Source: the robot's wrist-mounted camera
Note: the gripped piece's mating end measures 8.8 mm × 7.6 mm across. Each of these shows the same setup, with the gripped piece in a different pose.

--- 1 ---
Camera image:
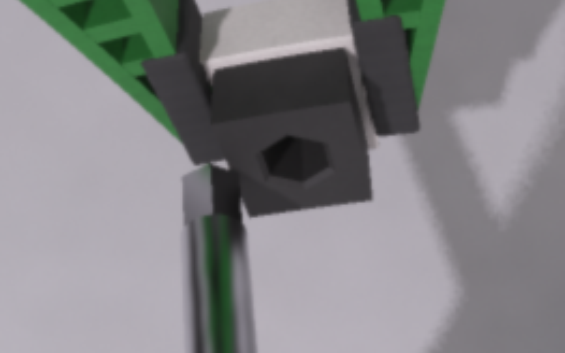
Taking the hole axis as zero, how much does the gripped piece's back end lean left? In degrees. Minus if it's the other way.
-4
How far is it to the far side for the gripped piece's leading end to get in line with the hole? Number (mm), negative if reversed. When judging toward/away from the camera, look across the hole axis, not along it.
-4
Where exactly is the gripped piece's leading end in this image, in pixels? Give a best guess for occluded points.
(210, 182)
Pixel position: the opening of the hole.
(296, 163)
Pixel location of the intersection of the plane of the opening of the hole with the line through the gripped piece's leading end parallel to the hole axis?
(210, 180)

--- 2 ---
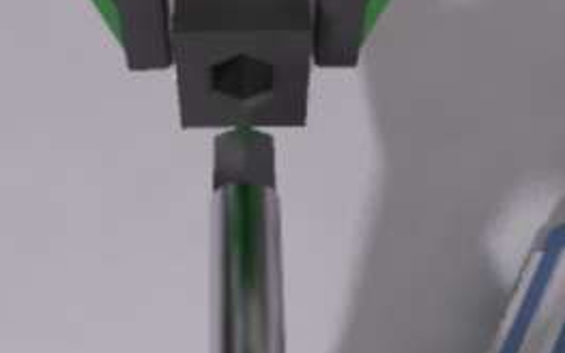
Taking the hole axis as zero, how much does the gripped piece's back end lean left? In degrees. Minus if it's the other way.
0
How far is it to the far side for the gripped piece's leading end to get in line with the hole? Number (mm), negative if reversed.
0
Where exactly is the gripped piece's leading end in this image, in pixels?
(243, 144)
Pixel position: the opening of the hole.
(242, 81)
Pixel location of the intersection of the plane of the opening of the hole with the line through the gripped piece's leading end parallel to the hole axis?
(242, 81)

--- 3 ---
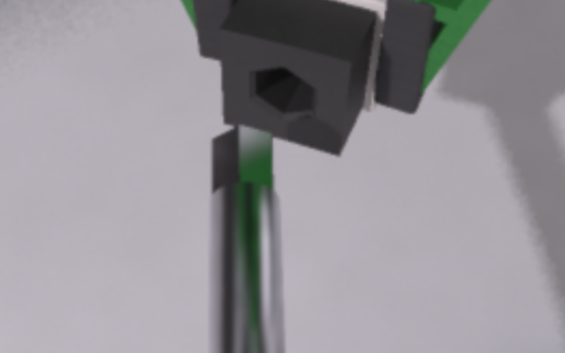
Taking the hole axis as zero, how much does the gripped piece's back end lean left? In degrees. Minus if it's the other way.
-21
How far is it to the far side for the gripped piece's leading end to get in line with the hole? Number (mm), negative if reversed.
1
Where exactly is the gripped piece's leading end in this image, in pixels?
(243, 144)
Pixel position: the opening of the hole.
(282, 94)
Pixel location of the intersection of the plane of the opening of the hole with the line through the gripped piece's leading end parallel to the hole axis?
(275, 85)

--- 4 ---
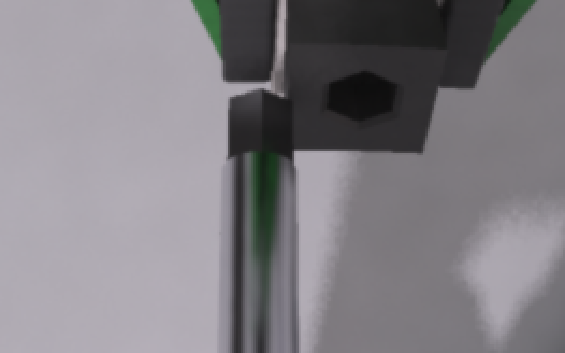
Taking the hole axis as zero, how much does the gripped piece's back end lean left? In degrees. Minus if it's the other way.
2
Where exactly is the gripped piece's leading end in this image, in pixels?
(259, 106)
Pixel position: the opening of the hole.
(362, 101)
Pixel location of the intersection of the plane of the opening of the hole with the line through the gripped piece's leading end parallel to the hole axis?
(259, 103)
